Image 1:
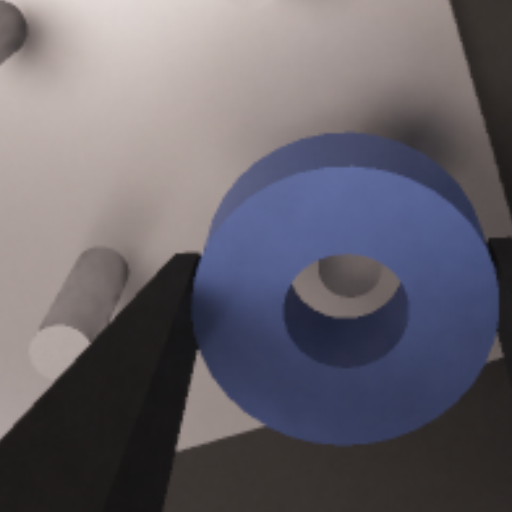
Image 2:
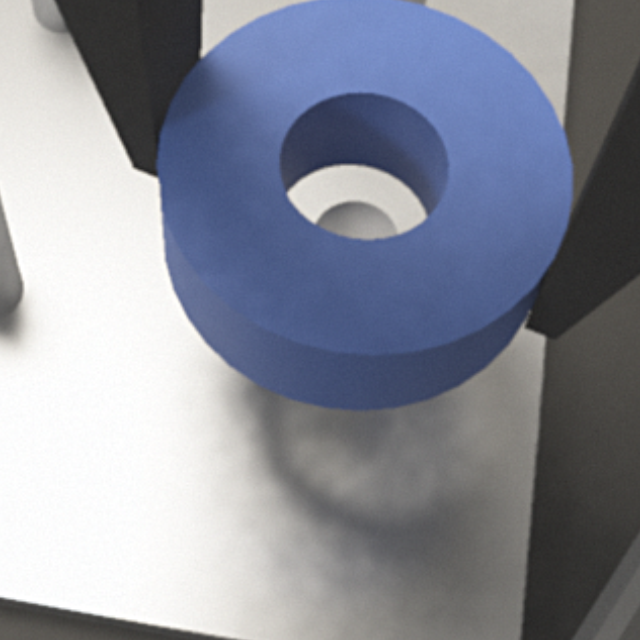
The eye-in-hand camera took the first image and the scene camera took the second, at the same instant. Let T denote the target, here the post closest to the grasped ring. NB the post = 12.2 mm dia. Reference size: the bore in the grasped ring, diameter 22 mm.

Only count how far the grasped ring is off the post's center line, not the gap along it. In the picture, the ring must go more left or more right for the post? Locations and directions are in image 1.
More right
